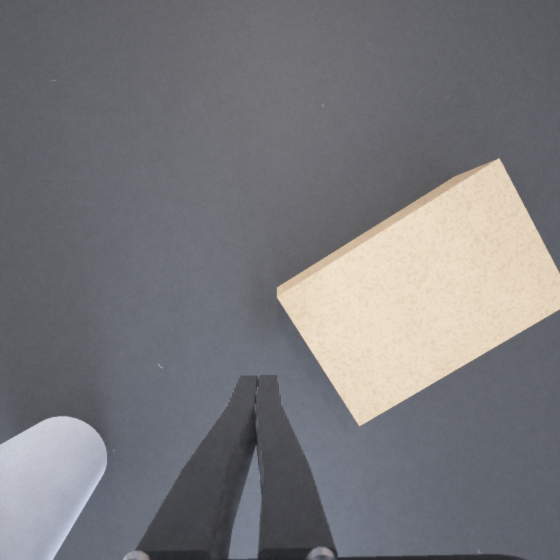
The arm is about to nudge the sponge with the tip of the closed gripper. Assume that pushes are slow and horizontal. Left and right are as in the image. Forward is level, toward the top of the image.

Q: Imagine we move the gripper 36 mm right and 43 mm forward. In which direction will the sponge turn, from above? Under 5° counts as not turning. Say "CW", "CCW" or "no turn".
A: CW
